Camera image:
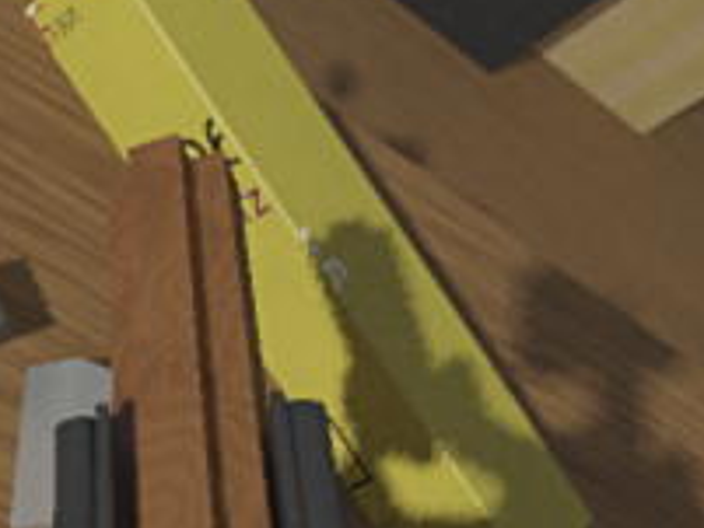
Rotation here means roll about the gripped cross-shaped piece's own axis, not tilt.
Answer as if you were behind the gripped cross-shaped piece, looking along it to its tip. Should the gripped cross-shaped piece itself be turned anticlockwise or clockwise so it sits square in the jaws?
clockwise
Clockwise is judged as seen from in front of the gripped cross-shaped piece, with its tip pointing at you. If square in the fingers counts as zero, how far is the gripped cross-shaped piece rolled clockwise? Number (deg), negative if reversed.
16
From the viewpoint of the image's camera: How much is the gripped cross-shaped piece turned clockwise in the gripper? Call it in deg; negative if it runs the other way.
-16
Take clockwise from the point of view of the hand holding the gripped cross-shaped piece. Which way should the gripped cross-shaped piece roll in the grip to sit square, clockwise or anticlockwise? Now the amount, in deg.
clockwise, 16°
